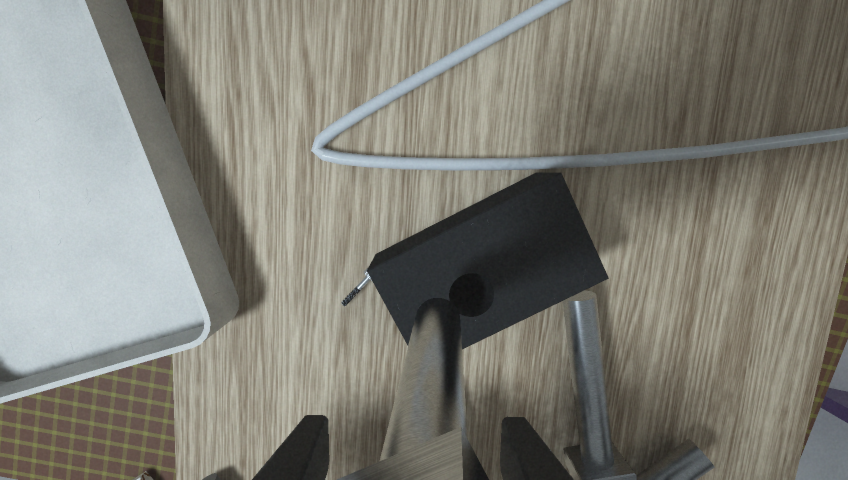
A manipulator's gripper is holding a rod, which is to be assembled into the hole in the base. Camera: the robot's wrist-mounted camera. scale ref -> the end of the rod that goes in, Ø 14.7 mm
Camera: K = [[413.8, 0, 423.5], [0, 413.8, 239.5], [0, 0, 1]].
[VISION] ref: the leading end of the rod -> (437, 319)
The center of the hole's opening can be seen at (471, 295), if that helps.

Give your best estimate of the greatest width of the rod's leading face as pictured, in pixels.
45

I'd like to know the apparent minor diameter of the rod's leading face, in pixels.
42

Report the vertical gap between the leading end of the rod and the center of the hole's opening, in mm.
27.1

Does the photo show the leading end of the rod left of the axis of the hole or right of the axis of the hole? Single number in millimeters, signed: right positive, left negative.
-14.0

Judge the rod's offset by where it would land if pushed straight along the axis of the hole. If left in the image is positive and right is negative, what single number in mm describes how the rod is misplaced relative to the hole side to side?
+14.0 mm

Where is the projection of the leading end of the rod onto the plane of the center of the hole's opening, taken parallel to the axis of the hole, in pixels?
(434, 295)

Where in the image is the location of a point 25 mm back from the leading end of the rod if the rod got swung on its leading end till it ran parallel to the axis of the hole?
(442, 351)

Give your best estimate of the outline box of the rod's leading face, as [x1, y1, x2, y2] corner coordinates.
[415, 297, 460, 340]

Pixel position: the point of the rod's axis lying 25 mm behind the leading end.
(434, 351)

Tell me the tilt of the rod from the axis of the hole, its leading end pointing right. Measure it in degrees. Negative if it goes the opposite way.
4

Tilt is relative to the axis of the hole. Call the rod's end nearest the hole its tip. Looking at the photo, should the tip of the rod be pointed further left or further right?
It should be pointed further left.

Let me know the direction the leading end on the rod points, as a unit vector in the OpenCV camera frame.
[0.06, -0.16, 0.99]
